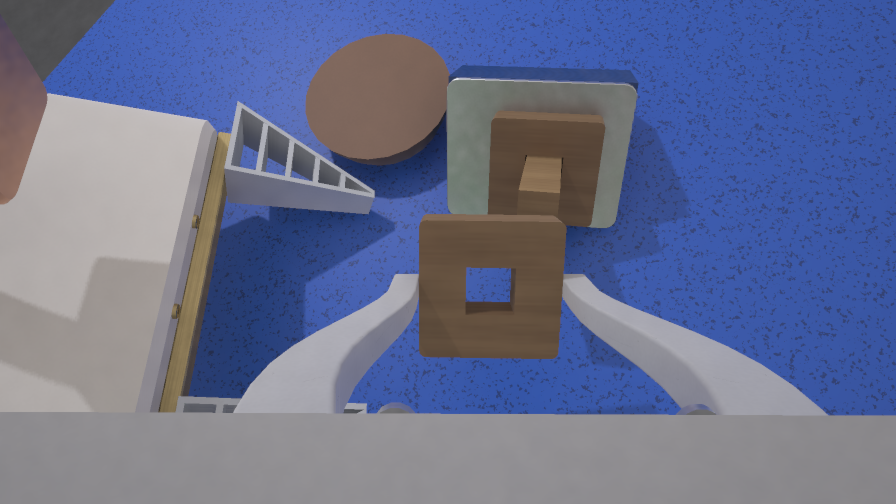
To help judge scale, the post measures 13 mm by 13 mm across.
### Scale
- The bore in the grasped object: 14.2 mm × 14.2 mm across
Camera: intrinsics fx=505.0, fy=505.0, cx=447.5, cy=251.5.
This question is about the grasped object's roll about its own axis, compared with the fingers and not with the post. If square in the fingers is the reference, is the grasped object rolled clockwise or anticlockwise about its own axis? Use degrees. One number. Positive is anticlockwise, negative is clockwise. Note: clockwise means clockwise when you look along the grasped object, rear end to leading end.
-1

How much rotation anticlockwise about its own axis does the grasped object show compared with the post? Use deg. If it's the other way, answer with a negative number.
1

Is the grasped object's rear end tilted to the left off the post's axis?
No

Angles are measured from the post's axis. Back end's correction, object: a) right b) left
b

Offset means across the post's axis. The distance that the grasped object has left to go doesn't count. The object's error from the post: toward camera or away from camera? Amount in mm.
Away from camera, 18.1 mm.

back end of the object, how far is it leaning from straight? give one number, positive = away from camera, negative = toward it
-17°

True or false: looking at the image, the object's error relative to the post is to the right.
False

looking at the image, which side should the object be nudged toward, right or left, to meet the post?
right
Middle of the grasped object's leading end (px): (487, 280)
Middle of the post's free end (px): (537, 210)
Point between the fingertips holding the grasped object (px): (488, 281)
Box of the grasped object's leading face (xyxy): [421, 213, 558, 342]
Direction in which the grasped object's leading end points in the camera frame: [0.01, -0.23, 0.97]
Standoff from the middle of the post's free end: 19.0 mm
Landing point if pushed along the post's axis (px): (495, 251)
